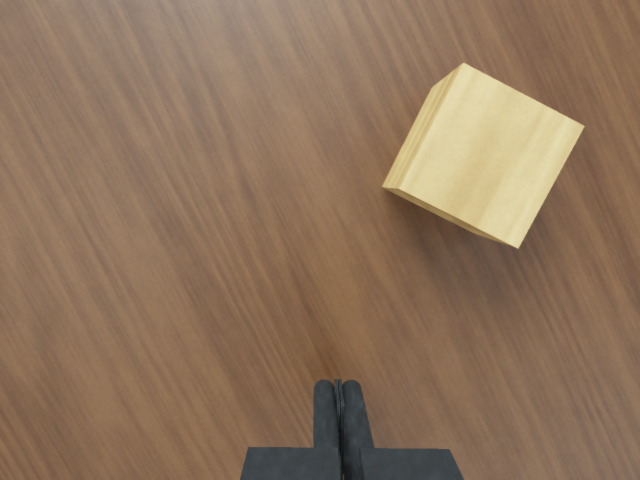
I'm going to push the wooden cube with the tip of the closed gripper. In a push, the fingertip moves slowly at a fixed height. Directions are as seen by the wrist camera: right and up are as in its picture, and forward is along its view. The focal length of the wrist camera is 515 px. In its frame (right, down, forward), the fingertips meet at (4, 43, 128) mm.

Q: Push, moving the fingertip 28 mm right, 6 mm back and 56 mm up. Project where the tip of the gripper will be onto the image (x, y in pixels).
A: (456, 185)

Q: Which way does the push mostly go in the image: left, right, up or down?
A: up

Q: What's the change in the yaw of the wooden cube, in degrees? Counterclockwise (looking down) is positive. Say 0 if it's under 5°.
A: 0

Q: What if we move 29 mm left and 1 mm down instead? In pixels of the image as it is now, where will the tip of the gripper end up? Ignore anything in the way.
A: (220, 417)

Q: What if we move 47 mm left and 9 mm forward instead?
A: (158, 401)

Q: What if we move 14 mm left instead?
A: (281, 413)
